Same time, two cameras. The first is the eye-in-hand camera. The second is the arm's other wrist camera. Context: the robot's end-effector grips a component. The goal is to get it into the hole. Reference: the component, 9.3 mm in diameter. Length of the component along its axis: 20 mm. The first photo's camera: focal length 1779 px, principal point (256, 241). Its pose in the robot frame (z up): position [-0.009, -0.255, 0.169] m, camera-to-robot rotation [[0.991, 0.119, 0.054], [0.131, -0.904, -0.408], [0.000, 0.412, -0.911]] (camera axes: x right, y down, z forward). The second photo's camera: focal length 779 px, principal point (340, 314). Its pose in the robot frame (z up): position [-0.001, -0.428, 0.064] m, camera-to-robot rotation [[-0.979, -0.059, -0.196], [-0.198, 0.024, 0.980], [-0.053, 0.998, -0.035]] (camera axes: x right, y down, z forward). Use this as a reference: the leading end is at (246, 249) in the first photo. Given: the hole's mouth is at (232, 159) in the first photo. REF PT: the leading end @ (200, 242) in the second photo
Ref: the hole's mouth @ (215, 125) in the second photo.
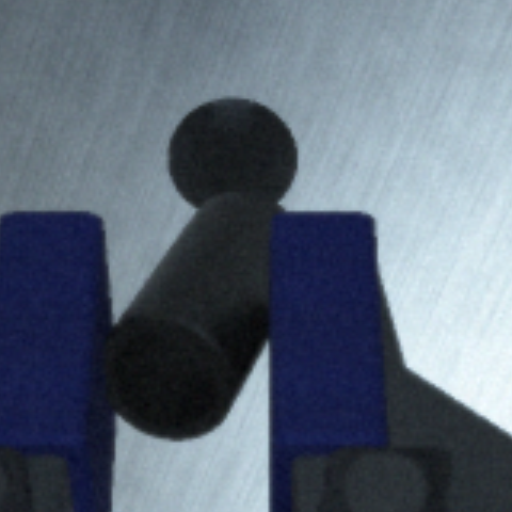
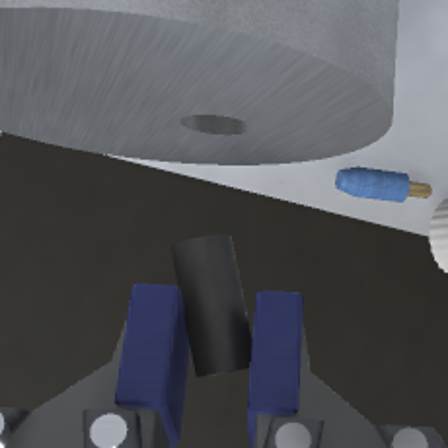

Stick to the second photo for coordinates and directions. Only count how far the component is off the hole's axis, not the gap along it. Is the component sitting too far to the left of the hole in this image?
Yes
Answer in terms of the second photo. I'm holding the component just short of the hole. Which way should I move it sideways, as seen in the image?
Right.
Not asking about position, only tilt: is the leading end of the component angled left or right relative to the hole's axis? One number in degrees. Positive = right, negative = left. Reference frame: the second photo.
-15
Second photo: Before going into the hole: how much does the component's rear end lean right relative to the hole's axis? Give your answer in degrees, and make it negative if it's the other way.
15
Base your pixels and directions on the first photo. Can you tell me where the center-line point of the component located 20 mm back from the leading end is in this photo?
(164, 380)
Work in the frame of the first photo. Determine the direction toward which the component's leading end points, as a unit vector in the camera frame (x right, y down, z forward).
[0.26, -0.41, 0.87]
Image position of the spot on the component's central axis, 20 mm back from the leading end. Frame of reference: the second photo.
(227, 372)
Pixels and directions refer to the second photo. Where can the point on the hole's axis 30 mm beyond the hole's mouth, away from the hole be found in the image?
(204, 322)
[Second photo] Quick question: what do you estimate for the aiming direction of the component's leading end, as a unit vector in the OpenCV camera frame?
[-0.20, -0.98, 0.03]
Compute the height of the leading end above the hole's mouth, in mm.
18 mm
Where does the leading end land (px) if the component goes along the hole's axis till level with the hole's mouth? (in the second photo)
(207, 124)
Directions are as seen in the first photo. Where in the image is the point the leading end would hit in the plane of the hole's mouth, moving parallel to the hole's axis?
(247, 159)
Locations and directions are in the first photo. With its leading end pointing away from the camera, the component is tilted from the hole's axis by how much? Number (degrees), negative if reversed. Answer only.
-1
